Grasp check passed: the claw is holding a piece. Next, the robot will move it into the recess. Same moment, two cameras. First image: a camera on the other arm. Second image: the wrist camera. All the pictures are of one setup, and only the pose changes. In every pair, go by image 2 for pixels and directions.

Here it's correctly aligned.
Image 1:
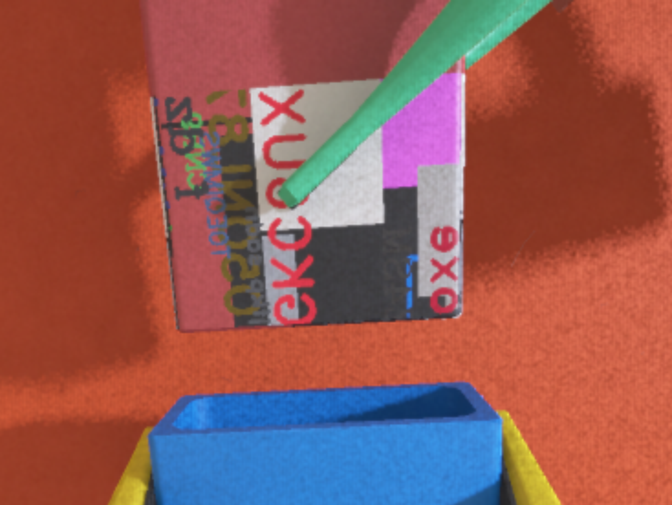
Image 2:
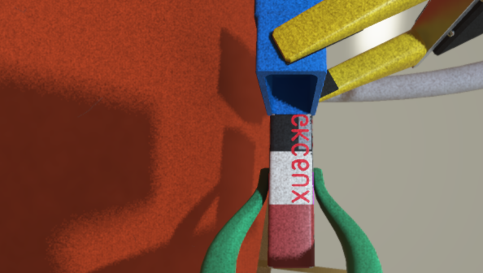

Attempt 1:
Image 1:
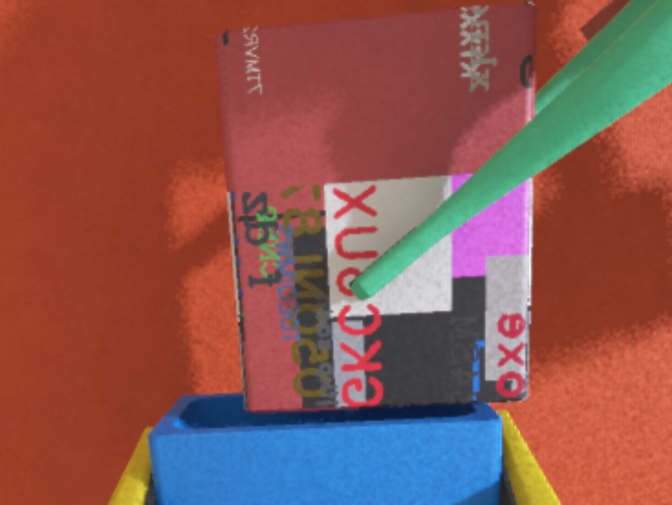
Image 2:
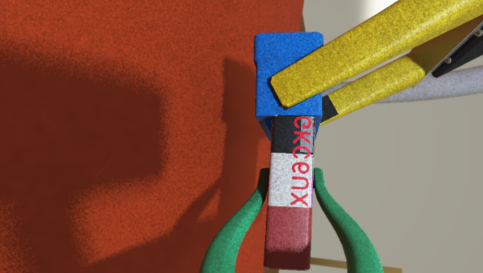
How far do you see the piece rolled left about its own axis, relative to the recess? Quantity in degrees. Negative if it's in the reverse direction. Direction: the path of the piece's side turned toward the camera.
-2

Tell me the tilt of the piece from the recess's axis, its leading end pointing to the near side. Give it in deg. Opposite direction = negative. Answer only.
0

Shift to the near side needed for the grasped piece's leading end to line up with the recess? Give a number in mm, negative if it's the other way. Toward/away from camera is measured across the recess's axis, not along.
-12.8

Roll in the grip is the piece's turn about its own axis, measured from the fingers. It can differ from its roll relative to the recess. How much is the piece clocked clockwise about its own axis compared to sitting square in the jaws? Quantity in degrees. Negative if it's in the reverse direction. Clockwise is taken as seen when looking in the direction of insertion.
0
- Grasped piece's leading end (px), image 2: [293, 128]
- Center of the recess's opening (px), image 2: [290, 130]
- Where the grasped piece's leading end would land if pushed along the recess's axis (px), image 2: [293, 126]
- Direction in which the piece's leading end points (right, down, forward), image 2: [0.05, -0.99, 0.16]
